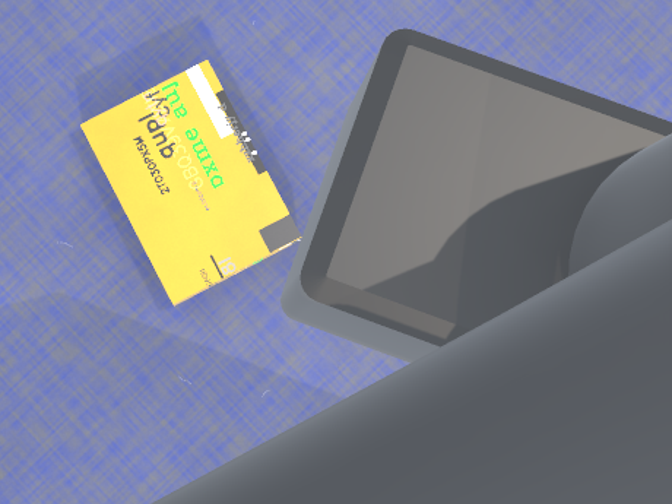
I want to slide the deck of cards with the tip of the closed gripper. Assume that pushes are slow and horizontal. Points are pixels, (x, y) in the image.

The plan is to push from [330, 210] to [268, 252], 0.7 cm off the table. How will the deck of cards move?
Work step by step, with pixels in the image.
In the image, it goes mostly left.
The center of mass is at [190, 183].
The push's line passes below the center of mass.
Pushing left, below the center of mass, turns it clockwise.
Answer: It slides, and turns clockwise by about 20° (seen from above).
